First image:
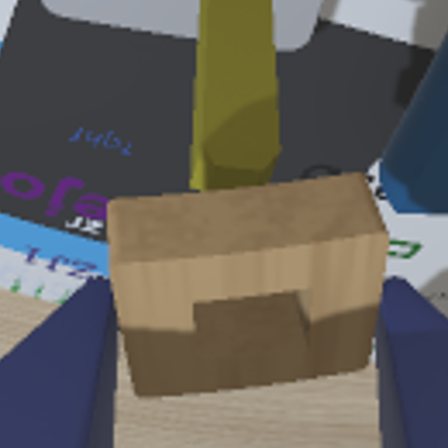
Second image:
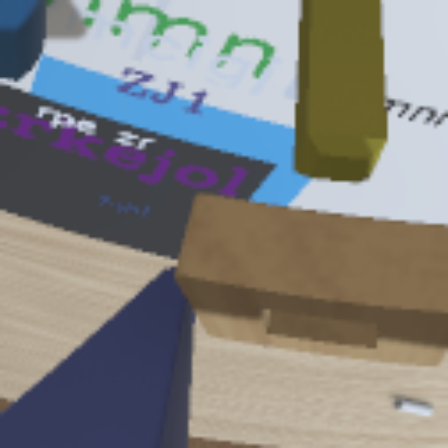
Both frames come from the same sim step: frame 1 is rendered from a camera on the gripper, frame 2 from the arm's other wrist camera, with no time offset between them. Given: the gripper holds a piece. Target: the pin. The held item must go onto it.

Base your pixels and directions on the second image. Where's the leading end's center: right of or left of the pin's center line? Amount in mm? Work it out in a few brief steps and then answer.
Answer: Leading end at [333, 254], pin at [339, 169]
Gap along the axis ≈ 12.1 mm
Pushed straight on, it lands at [333, 166]
Its miss has a component of 5.9 px left
Scale that way ≈ 8.39 px/mm
Offset = 5.9 / 8.39 = 0.7 mm
Final answer: Left, 0.7 mm
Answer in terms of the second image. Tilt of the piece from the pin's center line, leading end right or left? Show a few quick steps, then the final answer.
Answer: Leading end at [333, 254]
10 mm back along its center line: [318, 336]
If it were straight, that would be at [332, 333]
The difference has a component of 13.7 px left
At about 9.55 px/mm, that's 13.7 / 9.55 = 1.4 mm
Its rear end leans asin(1.4 / 10) = 8° that way, so its leading end points right
Final answer: Right
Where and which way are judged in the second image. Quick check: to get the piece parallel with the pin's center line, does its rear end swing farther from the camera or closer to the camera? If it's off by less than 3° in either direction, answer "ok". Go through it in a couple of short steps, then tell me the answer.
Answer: Leading end at [333, 254]
10 mm back along its center line: [318, 336]
If it were straight, that would be at [332, 333]
The difference has a component of 3.8 px farther from the camera
At about 3.01 px/mm, that's 3.8 / 3.01 = 1.3 mm
Its rear end leans asin(1.3 / 10) = 7° that way, so its leading end points closer to the camera
Final answer: Closer
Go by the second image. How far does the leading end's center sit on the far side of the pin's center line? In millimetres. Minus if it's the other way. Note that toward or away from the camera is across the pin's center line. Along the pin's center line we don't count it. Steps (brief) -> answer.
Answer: The second image: leading end at [333, 254], pin at [339, 169]
The first image: leading end at [240, 264], pin at [234, 181]
Let g be the gap along the axis, d the offset away from the second image's camera, and s the offset to the right in the second image
s ≈ -0.7 mm
In the second image it looks 10.0 mm out along the axis: 0.86 g + 0.52 d = 10.0
In the first image it looks 10.1 mm out along the axis: 0.8 g - 0.6 d + 0.01 s = 10.1
Solving: g = 12.1 mm, d = -0.7 mm
Final answer: -0.7
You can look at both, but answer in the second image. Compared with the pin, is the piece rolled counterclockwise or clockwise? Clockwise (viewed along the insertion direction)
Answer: Counterclockwise
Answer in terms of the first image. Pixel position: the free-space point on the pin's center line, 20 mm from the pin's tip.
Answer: [233, 320]
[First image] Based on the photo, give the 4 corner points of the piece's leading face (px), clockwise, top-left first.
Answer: [105, 197], [367, 168], [350, 312], [130, 338]
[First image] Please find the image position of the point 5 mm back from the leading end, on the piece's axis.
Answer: [246, 297]
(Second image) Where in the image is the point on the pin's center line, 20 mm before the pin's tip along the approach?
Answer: [339, 318]
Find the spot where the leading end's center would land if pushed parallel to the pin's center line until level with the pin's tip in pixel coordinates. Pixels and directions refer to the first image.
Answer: [239, 185]
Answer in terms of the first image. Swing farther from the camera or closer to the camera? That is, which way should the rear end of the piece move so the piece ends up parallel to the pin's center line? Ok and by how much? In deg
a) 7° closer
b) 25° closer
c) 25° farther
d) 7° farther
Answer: d
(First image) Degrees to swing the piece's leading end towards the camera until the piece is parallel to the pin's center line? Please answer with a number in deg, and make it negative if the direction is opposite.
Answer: 7
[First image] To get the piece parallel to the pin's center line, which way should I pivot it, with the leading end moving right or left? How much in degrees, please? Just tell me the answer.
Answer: Right, 8°
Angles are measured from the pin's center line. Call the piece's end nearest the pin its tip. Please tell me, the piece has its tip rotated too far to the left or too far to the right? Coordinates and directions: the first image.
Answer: Too far to the left.
